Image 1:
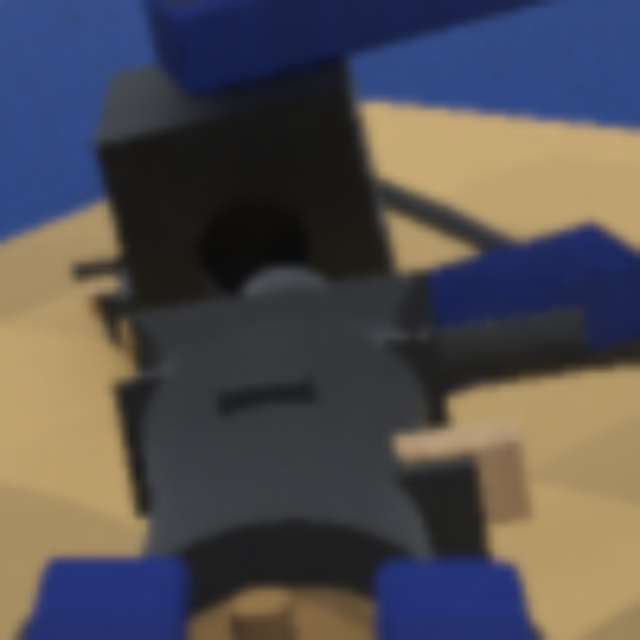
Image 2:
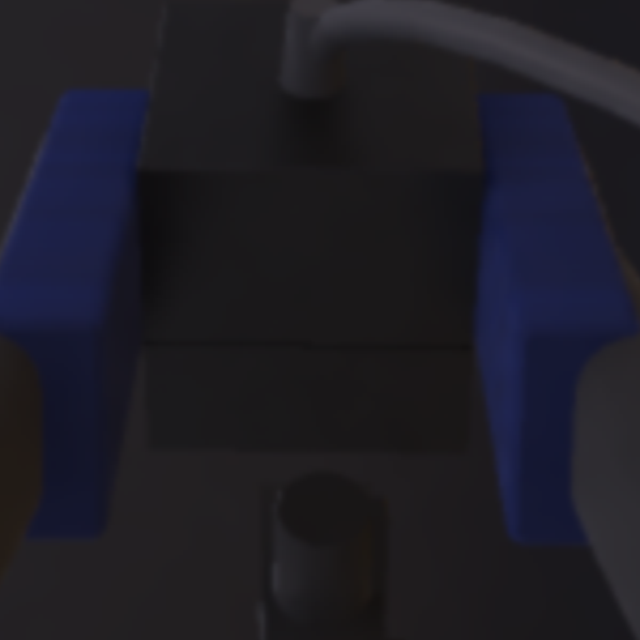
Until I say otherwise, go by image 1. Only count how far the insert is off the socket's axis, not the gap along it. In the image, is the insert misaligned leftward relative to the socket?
No

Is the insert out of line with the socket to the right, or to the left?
right

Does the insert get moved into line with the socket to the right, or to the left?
left
